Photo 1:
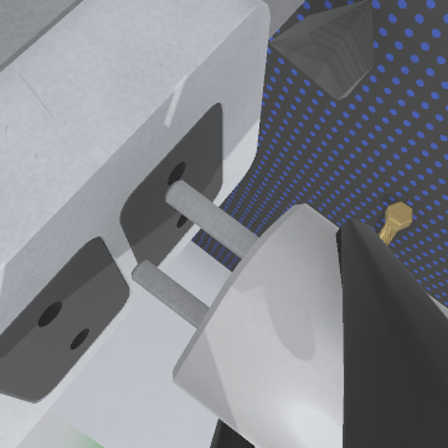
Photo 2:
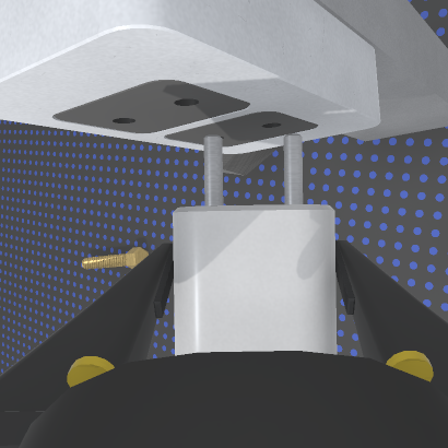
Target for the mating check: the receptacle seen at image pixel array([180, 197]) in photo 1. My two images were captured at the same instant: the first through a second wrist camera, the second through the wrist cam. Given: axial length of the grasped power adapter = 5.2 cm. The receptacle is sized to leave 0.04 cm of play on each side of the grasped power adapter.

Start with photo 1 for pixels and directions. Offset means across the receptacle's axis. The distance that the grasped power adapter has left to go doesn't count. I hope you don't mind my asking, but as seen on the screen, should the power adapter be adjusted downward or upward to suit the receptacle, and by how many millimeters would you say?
Upward, 7.8 mm
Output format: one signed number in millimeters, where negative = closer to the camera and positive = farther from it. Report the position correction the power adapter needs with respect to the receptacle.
14.2
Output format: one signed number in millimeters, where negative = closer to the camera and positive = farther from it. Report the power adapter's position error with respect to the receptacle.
-14.2
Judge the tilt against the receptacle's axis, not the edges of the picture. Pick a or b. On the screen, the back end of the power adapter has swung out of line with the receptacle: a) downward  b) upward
a
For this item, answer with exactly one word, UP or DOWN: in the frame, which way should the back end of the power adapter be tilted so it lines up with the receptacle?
UP
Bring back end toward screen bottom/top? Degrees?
Toward screen top, 2°
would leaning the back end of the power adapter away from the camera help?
no
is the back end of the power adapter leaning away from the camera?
yes
